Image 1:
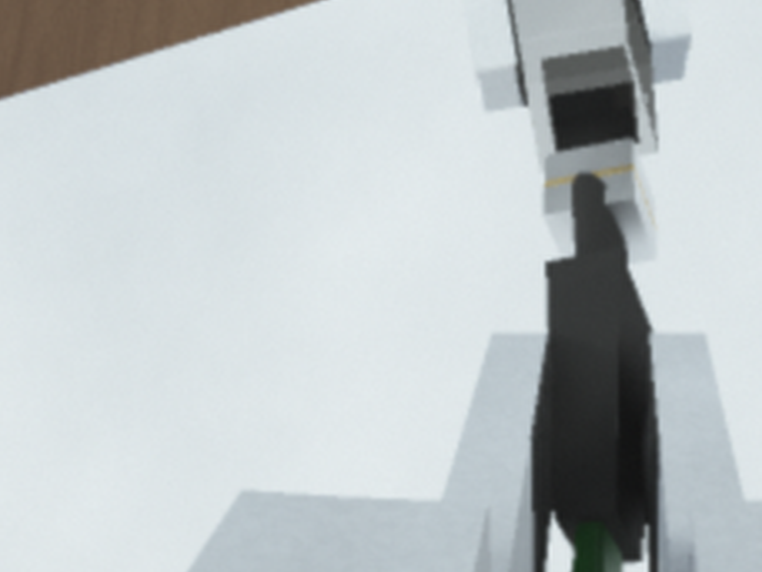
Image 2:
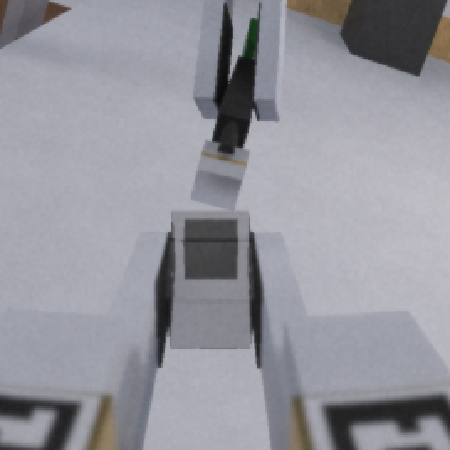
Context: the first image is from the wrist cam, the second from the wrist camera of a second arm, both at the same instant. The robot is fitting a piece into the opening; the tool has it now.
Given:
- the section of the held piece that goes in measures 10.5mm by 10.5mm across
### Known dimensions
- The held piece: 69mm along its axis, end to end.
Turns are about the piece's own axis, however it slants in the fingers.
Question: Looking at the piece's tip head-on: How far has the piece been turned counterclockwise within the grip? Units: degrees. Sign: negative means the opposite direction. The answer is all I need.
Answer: -15
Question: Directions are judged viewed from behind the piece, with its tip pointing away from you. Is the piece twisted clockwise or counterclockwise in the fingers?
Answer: counterclockwise
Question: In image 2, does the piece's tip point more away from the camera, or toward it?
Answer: toward
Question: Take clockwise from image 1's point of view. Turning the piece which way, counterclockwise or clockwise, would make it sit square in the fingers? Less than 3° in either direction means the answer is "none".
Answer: clockwise
